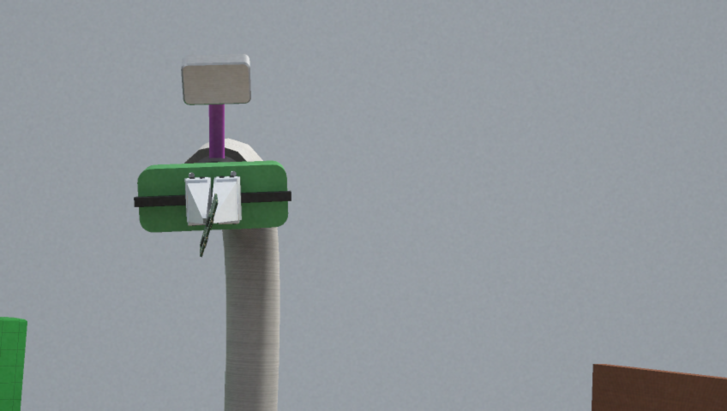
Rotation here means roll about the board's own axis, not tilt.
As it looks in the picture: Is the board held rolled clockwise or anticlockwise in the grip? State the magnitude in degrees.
clockwise, 18.8°
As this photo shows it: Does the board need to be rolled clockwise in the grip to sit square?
no
